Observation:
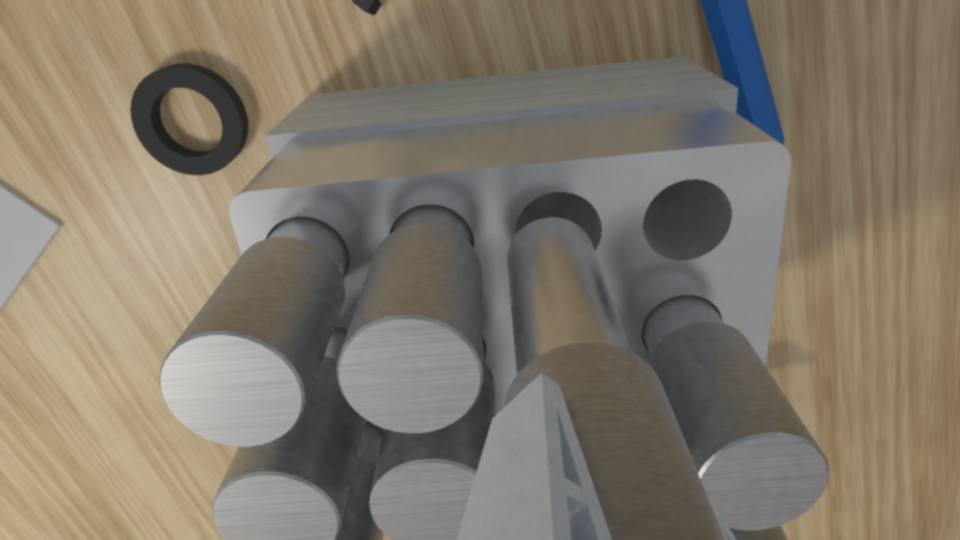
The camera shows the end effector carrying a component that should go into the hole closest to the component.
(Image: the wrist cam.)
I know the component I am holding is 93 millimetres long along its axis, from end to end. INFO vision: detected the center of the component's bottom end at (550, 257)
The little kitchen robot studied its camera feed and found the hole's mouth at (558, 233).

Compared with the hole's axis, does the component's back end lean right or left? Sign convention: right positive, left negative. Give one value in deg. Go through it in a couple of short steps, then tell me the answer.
Leading end at (550, 257)
50 mm back along its center line: (580, 392)
If it were straight, that would be at (580, 392)
The difference has a component of 0.0 px right
At about 6.15 px/mm, that's 0.0 / 6.15 = 0.0 mm
Its back end leans asin(0.0 / 50) = 0° that way
So: 0
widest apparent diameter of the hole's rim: 88 px
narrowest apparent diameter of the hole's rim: 79 px
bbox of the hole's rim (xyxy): [514, 191, 601, 271]
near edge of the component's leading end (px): (540, 219)
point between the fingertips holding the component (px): (599, 452)
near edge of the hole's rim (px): (548, 193)
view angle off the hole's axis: 25°
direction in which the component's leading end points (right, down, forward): [0.00, -0.46, 0.89]
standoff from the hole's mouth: 10.8 mm
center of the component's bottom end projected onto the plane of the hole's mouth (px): (546, 238)
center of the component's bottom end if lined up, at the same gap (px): (563, 252)
